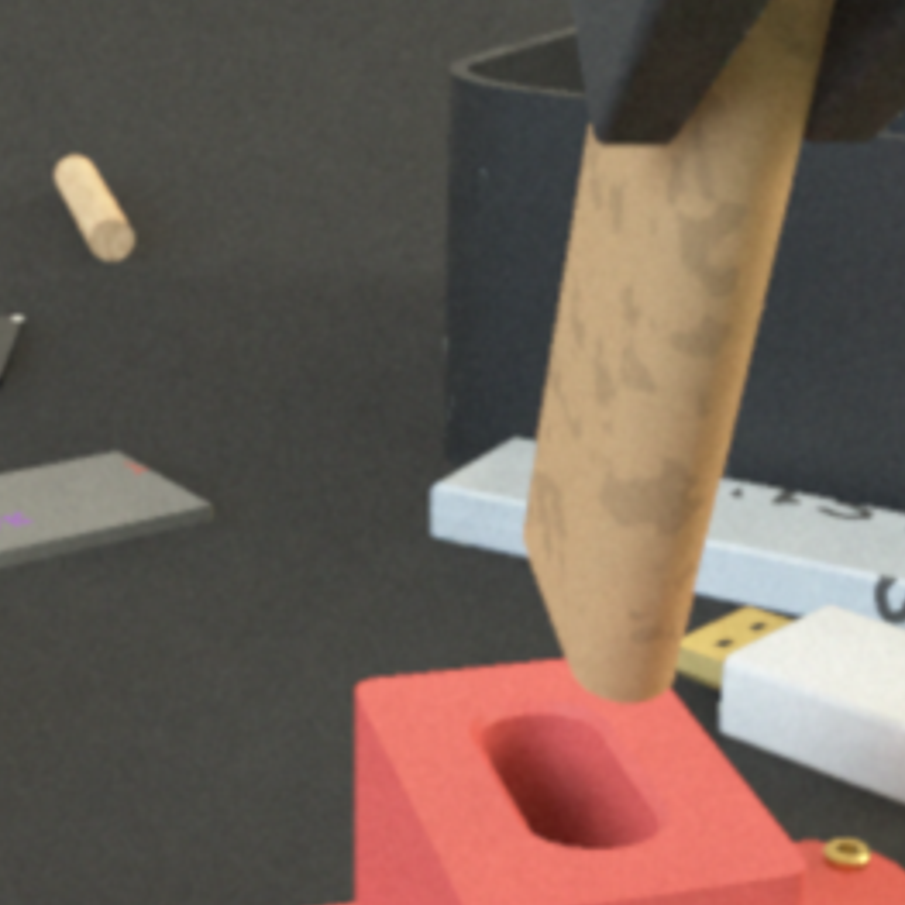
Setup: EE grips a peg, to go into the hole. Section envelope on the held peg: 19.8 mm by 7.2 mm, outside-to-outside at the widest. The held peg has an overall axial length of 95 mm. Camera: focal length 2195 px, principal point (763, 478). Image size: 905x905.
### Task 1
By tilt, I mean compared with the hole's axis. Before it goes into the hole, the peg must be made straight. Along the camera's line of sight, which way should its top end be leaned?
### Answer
Away from the camera

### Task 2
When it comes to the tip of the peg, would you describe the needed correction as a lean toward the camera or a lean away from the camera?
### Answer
Toward

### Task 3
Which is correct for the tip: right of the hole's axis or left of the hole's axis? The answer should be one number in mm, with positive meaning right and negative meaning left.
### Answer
1.5

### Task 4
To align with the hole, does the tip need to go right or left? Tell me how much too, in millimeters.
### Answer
1.5 mm left

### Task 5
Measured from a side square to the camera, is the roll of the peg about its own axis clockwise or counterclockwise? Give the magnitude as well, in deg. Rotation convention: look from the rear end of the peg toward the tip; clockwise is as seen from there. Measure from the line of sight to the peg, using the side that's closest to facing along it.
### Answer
23.5° counterclockwise

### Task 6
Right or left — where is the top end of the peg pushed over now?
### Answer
It is pushed over to the right.

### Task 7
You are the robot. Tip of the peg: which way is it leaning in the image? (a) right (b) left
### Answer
b

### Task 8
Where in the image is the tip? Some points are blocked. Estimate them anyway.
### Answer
(594, 612)

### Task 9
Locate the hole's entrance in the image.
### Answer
(566, 769)

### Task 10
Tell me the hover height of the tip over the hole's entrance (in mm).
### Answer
12.5

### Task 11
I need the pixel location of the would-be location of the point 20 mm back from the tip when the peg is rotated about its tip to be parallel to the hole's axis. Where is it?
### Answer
(606, 336)

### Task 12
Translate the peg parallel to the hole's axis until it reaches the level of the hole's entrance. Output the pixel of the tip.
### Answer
(587, 771)

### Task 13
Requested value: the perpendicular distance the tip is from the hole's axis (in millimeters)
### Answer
1.5
